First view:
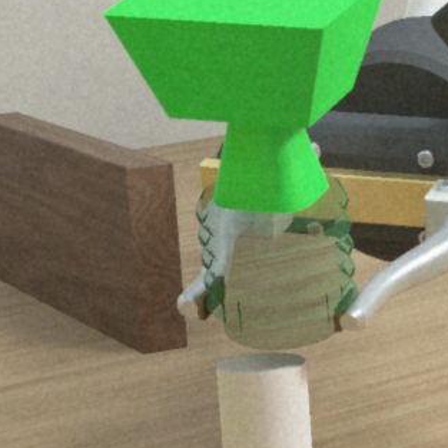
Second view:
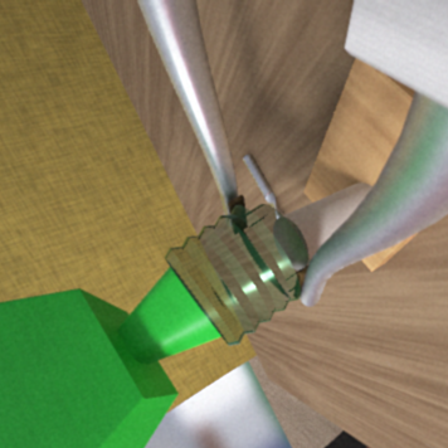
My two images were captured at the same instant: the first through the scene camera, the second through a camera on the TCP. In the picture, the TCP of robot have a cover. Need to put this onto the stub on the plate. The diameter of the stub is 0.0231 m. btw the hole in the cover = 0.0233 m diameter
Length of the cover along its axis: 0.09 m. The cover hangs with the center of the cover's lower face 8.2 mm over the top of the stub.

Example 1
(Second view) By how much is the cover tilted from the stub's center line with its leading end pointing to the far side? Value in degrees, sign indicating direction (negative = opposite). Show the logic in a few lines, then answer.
If it were straight, the cover would be seen about 60° from end-on
It's seen about 70° from end-on
Its back end leans 70 - 60 = 10° to the far side, so its leading end points to the near side
Answer: -10
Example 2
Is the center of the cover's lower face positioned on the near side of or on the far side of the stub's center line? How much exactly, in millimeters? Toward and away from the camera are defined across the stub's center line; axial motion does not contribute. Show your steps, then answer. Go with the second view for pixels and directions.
The second view: leading end at [283, 243], stub at [289, 244]
The first view: leading end at [285, 323], stub at [261, 363]
Let g be the gap along the axis, d the offset away from the second view's camera, and s the offset downward in the second view
s ≈ -1.4 mm
In the second view it looks 1.9 mm out along the axis: 0.86 g + 0.51 d = 1.9
In the first view it looks 6.9 mm across the axis (right is positive): -0.77 d + 0.63 s = 6.9
Solving: g = 8.2 mm, d = -10.1 mm
Answer: Near side, 10.1 mm
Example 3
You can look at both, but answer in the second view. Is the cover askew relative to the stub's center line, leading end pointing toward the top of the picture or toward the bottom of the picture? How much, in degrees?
Up, 8 degrees
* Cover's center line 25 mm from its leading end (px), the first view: [275, 235]
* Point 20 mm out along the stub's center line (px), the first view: [255, 287]
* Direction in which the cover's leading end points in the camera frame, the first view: [0.05, 0.89, 0.46]
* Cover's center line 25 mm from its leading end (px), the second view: [226, 282]
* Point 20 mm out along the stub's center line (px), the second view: [248, 264]
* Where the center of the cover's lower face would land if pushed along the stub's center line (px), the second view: [300, 235]
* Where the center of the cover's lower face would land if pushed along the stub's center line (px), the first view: [287, 354]
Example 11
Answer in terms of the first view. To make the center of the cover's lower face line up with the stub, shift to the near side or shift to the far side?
Near side
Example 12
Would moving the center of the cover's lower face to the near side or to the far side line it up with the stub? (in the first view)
Near side
